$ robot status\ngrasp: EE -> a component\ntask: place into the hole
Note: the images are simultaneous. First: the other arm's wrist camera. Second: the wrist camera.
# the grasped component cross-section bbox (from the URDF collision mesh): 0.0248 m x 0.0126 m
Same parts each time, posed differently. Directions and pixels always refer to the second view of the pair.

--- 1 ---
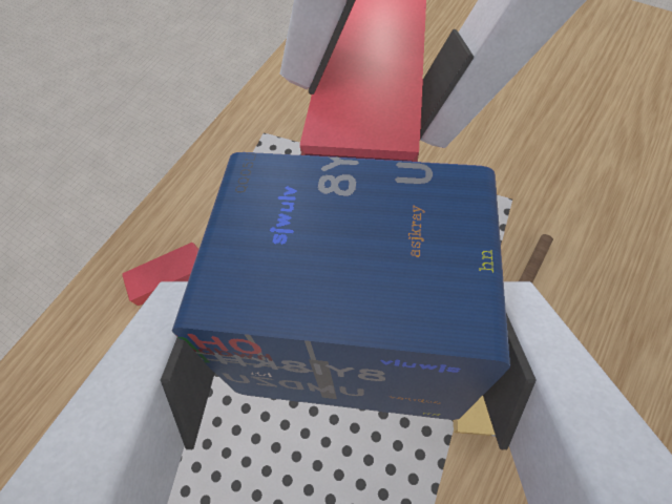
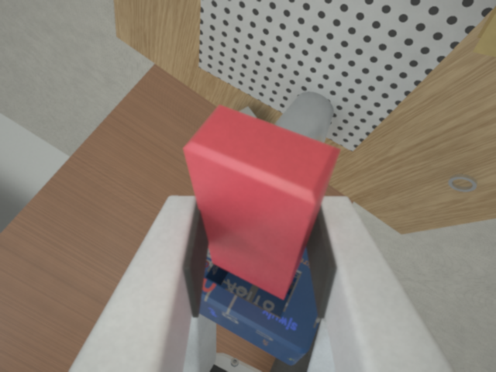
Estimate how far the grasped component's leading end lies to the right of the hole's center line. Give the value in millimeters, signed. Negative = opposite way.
1.1

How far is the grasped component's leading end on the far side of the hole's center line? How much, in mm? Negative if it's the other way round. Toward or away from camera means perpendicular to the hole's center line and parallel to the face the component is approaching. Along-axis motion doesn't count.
0.4
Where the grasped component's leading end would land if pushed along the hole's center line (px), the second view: [255, 273]

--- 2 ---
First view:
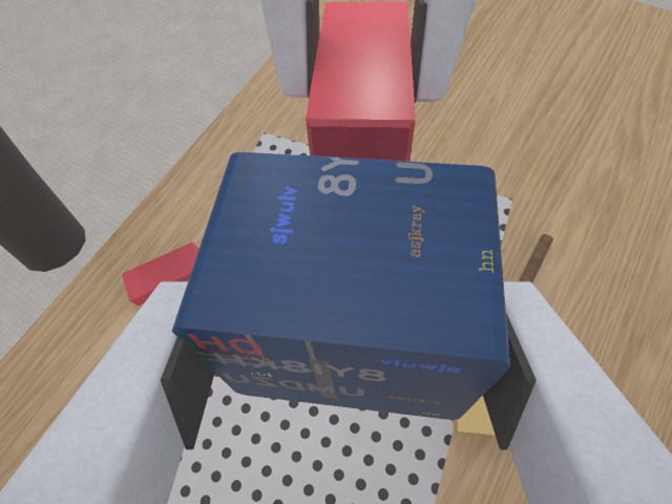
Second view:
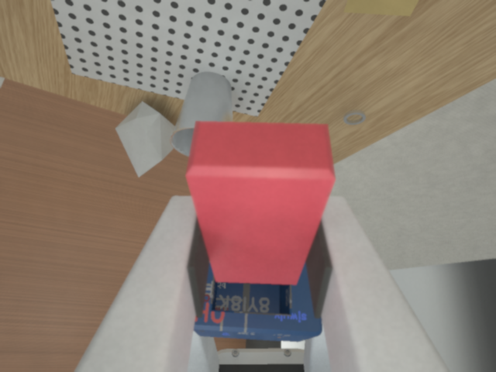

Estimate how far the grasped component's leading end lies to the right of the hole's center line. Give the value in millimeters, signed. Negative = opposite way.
0.2

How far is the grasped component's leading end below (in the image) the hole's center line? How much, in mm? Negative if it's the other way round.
-3.6
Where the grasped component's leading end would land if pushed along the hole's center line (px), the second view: [252, 278]
